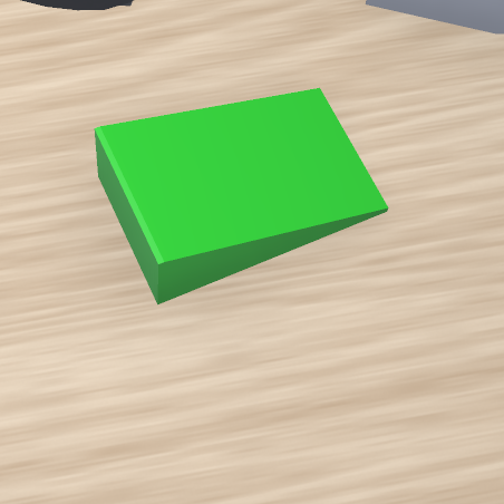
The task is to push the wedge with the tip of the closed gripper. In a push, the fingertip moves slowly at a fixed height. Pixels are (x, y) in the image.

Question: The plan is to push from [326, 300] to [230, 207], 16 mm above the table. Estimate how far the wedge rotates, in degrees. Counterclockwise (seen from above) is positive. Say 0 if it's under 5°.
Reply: 0
